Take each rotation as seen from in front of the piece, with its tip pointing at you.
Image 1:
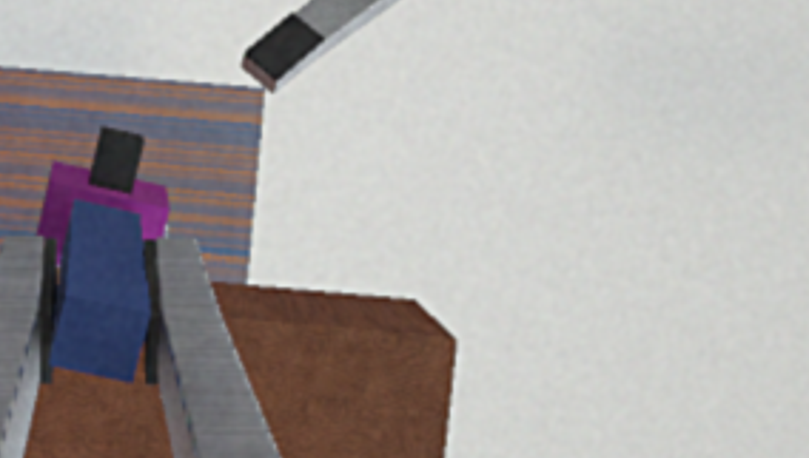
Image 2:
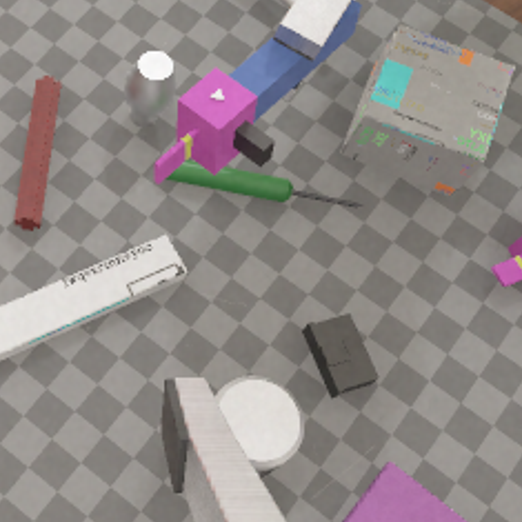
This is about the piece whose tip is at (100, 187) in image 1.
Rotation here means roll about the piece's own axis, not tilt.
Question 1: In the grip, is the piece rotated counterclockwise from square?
Yes
